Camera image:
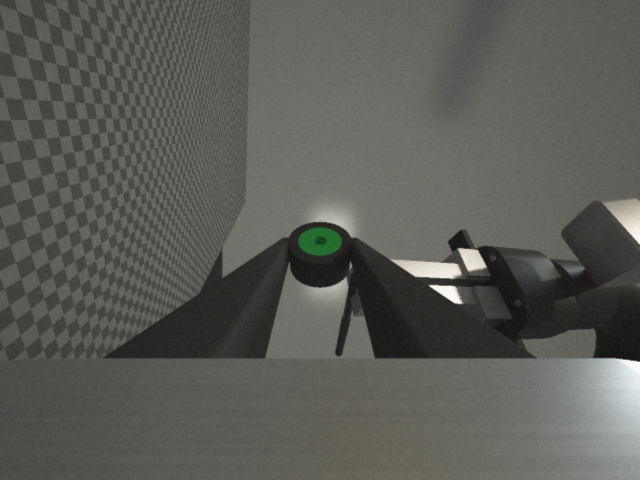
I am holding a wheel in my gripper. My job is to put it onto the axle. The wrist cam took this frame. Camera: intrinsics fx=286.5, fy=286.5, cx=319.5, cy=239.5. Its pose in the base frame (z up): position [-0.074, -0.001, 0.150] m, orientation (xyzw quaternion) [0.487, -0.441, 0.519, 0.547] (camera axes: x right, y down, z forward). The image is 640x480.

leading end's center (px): (319, 265)
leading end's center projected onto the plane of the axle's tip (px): (319, 274)
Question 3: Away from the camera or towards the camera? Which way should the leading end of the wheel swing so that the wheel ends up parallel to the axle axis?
away
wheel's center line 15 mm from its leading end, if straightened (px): (320, 250)
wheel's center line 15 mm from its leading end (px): (319, 245)
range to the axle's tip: 16.8 cm
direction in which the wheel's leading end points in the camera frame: [0.00, 0.76, 0.64]
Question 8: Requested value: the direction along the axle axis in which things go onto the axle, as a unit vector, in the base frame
[-0.58, -0.80, 0.14]
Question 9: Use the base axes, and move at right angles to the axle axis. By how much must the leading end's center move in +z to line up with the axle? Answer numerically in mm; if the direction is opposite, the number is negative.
21
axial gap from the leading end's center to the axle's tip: 10 mm
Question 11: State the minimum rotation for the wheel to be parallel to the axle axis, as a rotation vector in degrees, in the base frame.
[1, 1, 13]
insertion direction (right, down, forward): [-0.01, 0.60, 0.80]
